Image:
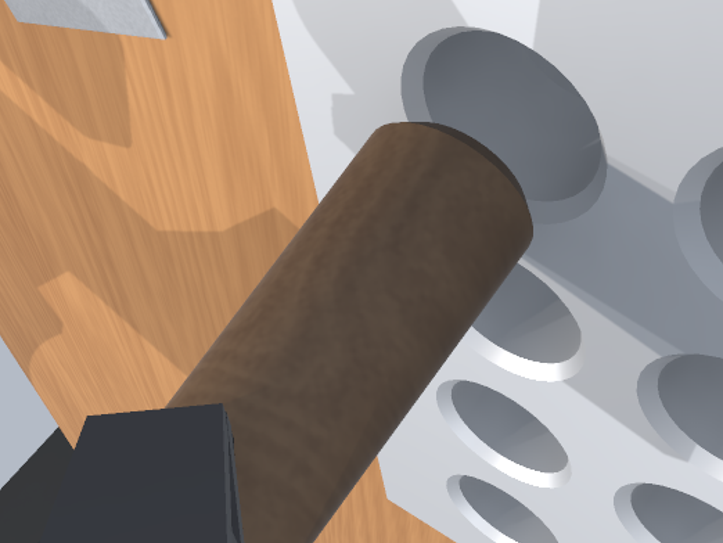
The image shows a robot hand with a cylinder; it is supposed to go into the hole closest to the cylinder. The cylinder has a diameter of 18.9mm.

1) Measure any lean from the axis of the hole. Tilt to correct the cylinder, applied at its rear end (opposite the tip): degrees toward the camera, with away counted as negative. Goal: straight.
4.8°
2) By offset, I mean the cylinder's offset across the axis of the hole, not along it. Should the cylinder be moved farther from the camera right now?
No
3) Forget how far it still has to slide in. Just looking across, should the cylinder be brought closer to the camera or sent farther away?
closer
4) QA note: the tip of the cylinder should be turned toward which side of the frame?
Right
